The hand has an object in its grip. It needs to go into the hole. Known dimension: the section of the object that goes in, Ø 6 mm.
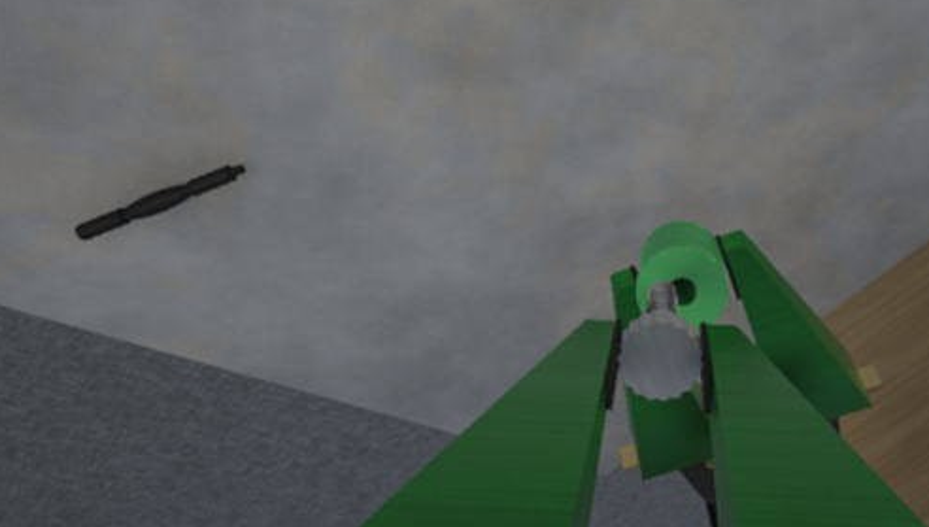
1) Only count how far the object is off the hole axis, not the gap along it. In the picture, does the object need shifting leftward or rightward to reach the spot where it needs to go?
It needs shifting rightward.
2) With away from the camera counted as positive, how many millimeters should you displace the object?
1.9 mm
